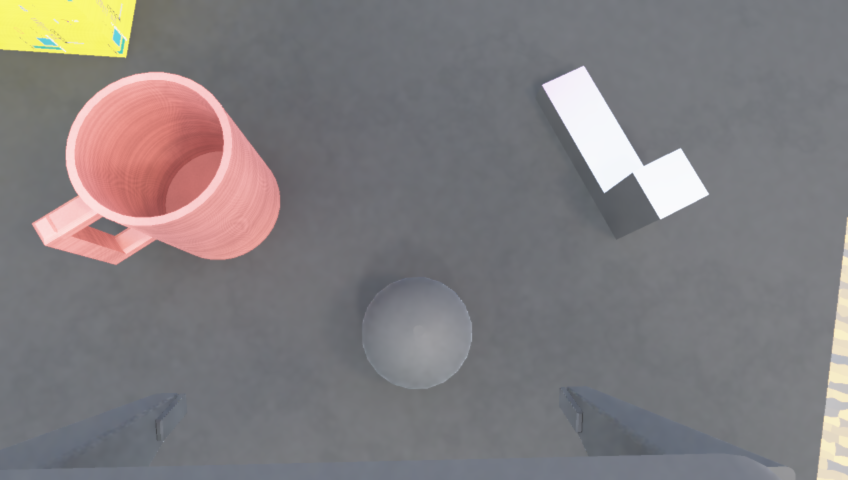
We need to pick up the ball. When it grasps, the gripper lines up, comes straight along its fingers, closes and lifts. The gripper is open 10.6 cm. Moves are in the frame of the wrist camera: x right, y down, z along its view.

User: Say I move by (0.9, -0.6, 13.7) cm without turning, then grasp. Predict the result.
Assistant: It's held firmly, and lifts cleanly.
